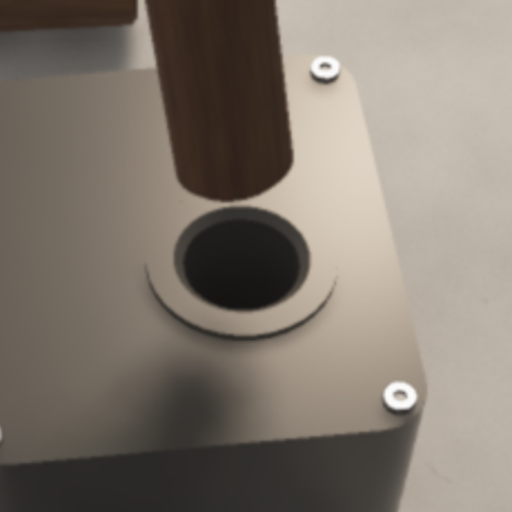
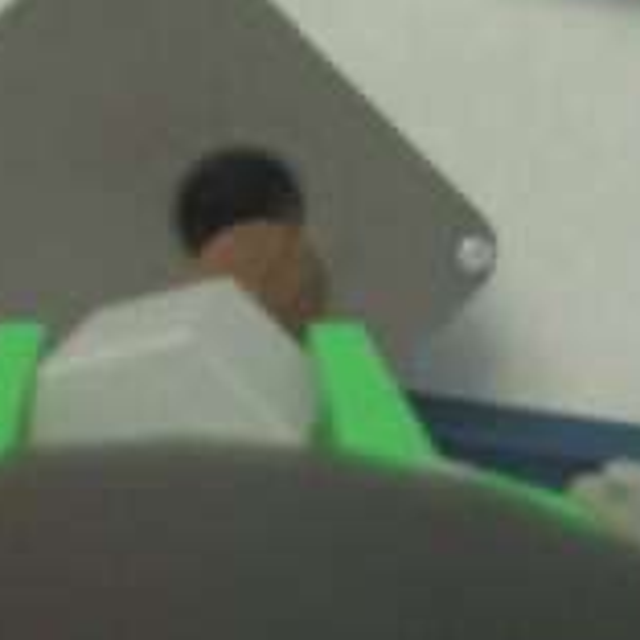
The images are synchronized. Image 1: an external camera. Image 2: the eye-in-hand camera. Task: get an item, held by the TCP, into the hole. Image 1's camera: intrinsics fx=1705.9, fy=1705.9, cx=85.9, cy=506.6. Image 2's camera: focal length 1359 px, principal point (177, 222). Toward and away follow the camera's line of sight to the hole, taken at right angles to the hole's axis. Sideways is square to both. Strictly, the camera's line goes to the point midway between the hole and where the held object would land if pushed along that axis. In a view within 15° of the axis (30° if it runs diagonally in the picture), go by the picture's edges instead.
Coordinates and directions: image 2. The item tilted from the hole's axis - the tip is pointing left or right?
Right
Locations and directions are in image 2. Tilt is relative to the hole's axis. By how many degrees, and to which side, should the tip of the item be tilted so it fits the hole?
12° to the left
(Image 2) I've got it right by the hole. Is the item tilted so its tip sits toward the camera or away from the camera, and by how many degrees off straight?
Tip away from the camera, 9°
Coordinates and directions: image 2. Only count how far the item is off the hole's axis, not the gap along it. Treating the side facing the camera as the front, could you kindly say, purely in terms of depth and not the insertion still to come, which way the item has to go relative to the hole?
Toward the front
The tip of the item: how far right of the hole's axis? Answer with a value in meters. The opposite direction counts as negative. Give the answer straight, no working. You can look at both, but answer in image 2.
-0.0015
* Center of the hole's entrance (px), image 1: (241, 258)
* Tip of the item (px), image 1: (235, 171)
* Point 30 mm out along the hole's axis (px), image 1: (250, 140)
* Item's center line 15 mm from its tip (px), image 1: (224, 94)
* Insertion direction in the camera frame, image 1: [0.03, 0.52, 0.85]
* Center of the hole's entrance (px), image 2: (243, 218)
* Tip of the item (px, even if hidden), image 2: (262, 286)
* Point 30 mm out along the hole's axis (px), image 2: (266, 269)
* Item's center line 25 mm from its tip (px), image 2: (236, 332)
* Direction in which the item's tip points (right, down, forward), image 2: [0.19, -0.19, 0.96]
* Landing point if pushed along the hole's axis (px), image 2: (242, 240)
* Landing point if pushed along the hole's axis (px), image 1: (228, 270)
